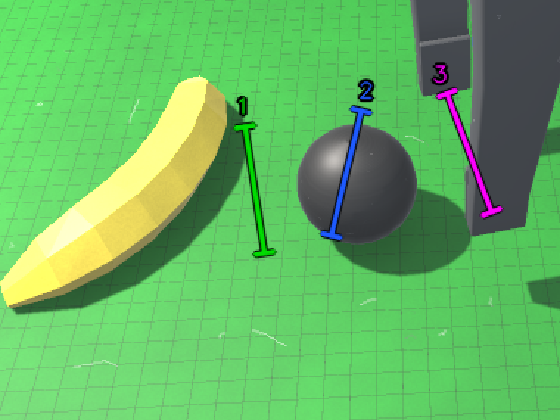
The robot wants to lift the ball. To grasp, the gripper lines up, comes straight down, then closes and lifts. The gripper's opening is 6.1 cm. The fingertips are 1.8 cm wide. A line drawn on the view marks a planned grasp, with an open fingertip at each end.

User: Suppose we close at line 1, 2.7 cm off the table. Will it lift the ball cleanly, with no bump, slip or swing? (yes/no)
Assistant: no
